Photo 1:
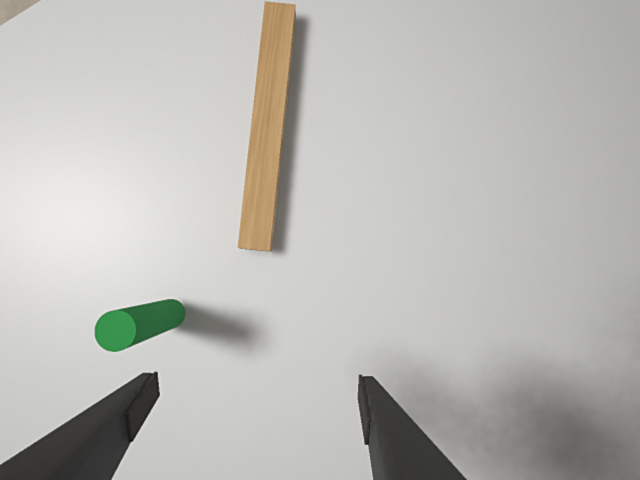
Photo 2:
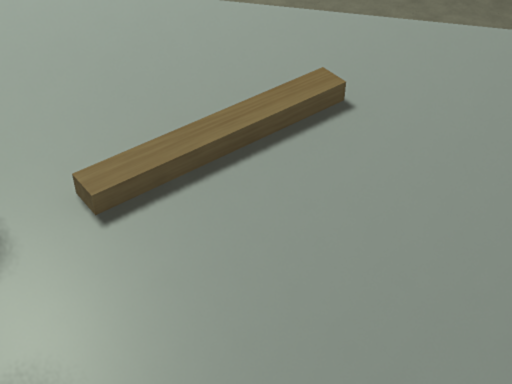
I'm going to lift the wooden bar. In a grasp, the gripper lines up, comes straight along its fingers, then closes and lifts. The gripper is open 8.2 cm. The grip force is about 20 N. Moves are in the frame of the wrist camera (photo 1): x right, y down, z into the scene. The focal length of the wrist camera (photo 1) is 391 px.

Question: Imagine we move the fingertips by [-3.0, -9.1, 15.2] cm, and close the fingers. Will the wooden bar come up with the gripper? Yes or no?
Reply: Yes

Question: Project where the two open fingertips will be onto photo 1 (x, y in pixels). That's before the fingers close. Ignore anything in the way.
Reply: [199, 199] and [301, 201]
